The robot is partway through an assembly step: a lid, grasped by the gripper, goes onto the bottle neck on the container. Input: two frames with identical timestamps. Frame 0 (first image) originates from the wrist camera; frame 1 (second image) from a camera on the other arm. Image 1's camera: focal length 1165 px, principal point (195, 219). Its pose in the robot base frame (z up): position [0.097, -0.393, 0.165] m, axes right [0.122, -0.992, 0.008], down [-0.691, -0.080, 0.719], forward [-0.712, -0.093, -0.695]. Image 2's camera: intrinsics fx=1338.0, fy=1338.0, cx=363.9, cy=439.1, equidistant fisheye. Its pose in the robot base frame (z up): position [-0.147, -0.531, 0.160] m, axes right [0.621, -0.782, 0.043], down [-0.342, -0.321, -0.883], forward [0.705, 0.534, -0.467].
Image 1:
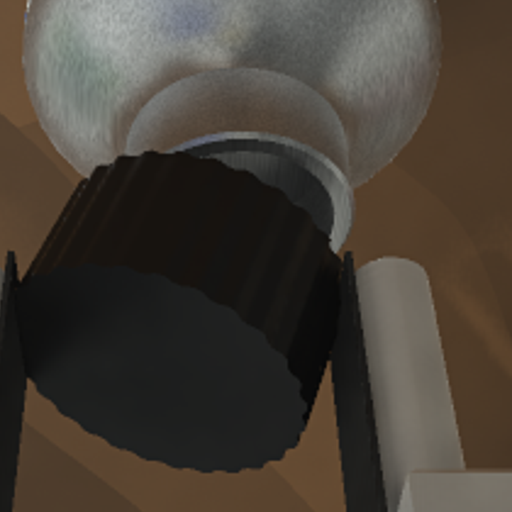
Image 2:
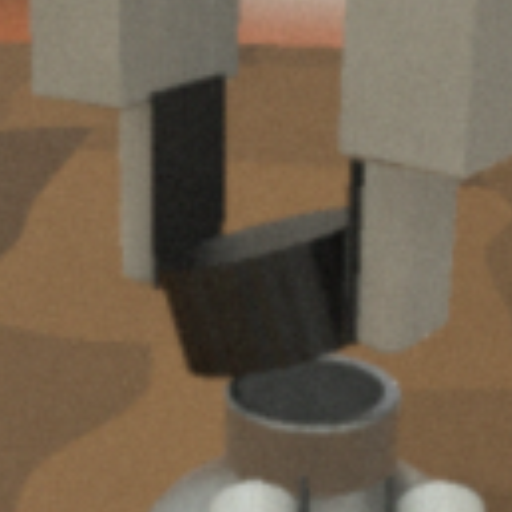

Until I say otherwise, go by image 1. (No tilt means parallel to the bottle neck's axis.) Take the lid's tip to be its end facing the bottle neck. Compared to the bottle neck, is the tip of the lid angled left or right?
Right.

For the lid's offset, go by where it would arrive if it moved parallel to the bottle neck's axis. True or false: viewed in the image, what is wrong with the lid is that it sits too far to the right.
False

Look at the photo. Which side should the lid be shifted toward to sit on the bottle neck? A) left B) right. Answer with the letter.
B
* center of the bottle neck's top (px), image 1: (238, 221)
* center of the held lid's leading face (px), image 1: (203, 263)
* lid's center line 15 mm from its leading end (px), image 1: (157, 363)
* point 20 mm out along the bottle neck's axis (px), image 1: (245, 356)
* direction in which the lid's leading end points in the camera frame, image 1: [0.33, -0.68, 0.65]
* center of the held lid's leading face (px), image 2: (291, 340)
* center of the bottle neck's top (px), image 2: (312, 387)
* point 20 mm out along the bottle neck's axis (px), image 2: (316, 268)
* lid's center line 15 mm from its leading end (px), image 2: (266, 248)
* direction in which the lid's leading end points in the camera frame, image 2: [0.25, 0.92, 0.30]
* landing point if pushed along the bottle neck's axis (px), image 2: (290, 380)
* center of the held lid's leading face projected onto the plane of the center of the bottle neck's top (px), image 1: (202, 220)

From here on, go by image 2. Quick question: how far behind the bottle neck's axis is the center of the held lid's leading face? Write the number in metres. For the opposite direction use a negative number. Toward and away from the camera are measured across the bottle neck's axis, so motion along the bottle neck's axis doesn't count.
0.0026

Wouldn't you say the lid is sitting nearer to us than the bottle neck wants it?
No
